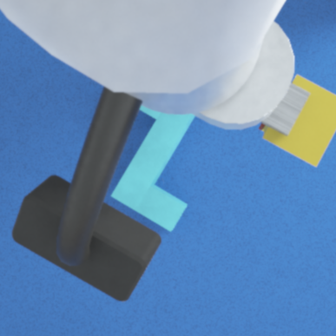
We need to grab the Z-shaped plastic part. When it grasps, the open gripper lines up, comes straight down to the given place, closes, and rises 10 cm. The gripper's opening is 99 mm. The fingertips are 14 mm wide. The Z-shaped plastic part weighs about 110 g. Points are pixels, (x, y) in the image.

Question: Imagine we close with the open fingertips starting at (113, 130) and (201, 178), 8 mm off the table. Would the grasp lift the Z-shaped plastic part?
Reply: Yes.
